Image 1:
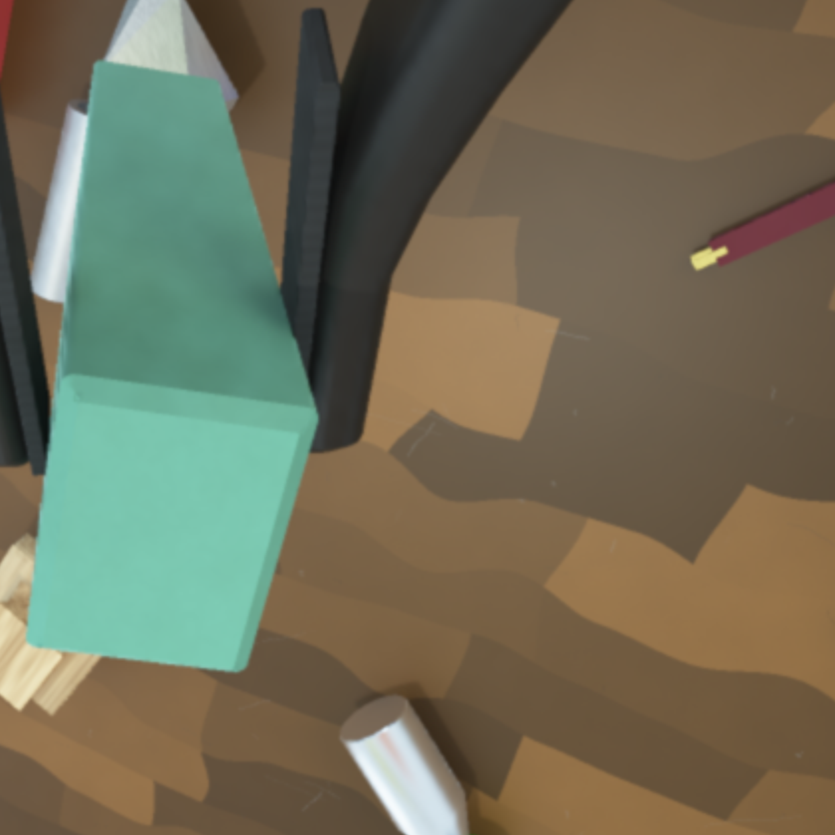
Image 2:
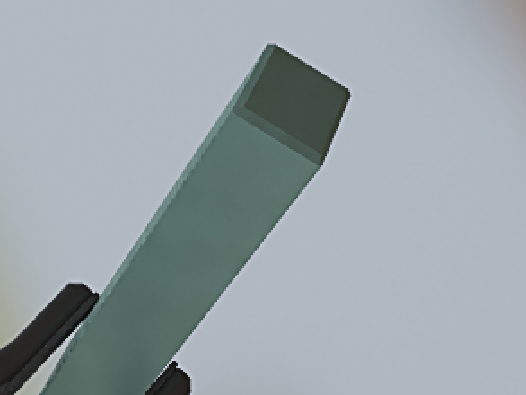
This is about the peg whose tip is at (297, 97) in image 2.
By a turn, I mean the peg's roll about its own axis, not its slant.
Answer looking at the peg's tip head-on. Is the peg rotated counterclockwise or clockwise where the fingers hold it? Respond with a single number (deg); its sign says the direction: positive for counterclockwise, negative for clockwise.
12
